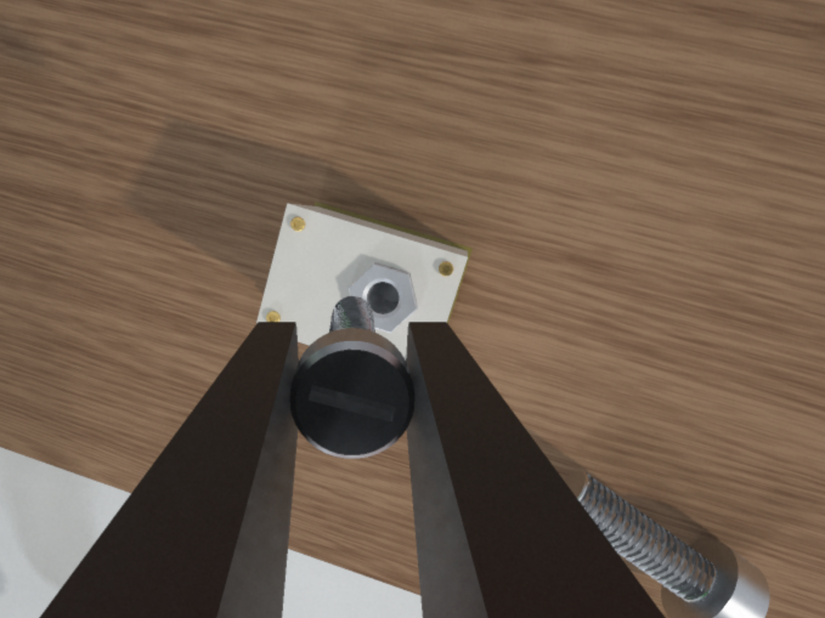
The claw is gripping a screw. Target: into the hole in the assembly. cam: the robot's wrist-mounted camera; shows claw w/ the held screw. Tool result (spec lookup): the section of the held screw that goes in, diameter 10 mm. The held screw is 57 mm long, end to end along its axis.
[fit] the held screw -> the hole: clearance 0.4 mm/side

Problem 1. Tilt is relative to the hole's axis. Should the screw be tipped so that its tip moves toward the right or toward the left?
Its tip should move toward the right.
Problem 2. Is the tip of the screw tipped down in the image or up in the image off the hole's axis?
up
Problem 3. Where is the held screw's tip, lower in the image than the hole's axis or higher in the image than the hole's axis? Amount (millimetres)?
higher, 2.5 mm
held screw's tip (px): (352, 315)
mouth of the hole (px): (382, 298)
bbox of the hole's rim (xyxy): [366, 282, 398, 314]
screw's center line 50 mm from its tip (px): (352, 387)
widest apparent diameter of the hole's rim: 33 px
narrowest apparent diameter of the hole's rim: 32 px
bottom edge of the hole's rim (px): (382, 314)
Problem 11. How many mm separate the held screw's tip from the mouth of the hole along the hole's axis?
Can't tell exactly from nearly end-on: about 51 to 72 mm. A side view would settle it.
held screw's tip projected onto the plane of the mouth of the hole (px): (381, 290)
